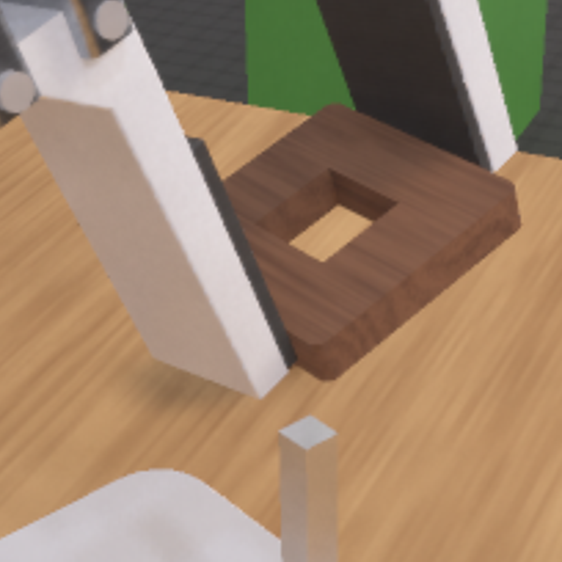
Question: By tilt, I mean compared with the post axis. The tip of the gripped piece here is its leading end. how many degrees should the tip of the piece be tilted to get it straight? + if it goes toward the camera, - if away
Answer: +11°
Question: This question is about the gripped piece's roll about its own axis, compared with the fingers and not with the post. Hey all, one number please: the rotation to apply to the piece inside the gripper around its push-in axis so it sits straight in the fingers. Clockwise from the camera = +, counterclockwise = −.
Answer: -7°
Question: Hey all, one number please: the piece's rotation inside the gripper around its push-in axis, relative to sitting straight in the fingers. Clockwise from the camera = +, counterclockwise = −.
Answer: 7°
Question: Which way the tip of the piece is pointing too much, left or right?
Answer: It points too much to the right.
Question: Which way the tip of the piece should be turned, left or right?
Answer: It should be turned to the left.
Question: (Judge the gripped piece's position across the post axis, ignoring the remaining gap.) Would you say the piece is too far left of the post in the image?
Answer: No
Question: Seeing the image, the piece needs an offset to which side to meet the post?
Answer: The left
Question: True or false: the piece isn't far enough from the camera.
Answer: False
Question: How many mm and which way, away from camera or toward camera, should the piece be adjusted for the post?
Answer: 9.7 mm toward the camera.
